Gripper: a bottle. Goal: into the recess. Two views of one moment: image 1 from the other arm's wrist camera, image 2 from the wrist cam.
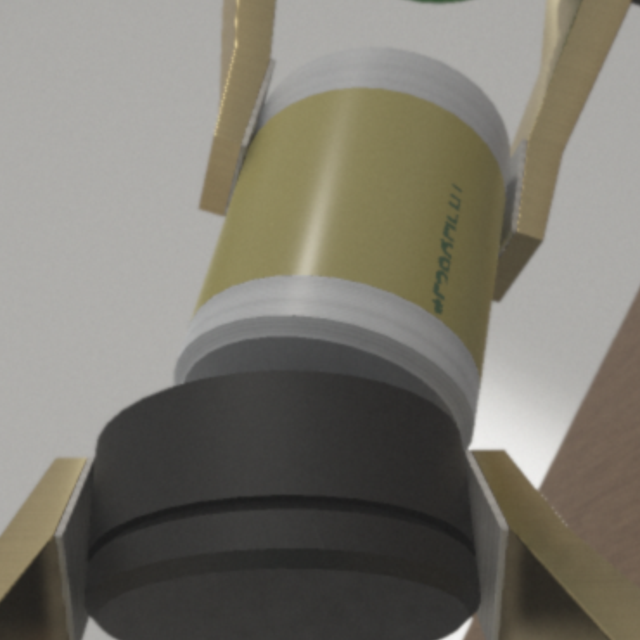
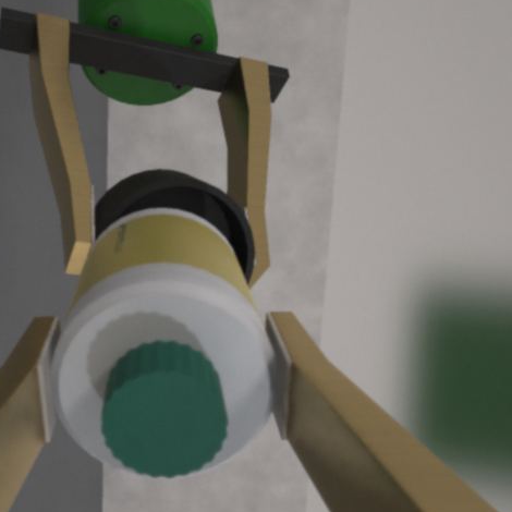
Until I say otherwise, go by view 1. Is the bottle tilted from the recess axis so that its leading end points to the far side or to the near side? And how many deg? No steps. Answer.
near side, 6 degrees
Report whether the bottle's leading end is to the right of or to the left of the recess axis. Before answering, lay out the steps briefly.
Leading end at (316, 424), recess at (277, 460)
Gap along the axis ≈ 8.0 mm
Pushed straight in, it lands at (318, 472)
Its miss has a component of 41.2 px right
Scale that way ≈ 6.88 px/mm
Offset = 41.2 / 6.88 = 6.0 mm
Answer: right
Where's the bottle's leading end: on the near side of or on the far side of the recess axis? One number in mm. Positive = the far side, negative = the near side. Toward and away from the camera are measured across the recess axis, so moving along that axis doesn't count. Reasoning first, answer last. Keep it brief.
View 1: leading end at (316, 424), recess at (277, 460)
View 2: leading end at (160, 283), recess at (175, 263)
Let g be the gap along the axis, d the offset away from view 1's camera, and s the offset to the right in view 1
s ≈ 6.0 mm
In view 1 it looks 5.4 mm out along the axis: 0.91 g - 0.41 d + 0.01 s = 5.4
In view 2 it looks 7.2 mm across the axis (down is positive): 0.83 d + 0.55 s = 7.2
Solving: g = 8.0 mm, d = 4.7 mm
Answer: 4.7
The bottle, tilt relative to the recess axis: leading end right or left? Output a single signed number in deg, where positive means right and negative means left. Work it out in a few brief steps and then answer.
Leading end at (316, 424)
50 mm back along its center line: (371, 192)
If it were straight, that would be at (305, 169)
The difference has a component of 66.0 px right
At about 5.7 px/mm, that's 66.0 / 5.7 = 11.6 mm
Its back end leans asin(11.6 / 50) = 13° that way, so its leading end points left
Answer: -13
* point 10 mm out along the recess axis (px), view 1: (275, 399)
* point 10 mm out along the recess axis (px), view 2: (185, 272)
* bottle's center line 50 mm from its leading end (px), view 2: (162, 365)
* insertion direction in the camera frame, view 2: [-0.21, -0.32, 0.92]
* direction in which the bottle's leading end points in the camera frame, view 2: [0.04, -0.38, 0.92]
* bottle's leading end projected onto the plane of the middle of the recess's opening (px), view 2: (154, 275)
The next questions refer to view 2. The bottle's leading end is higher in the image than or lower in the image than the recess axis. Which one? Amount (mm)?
lower, 3.4 mm
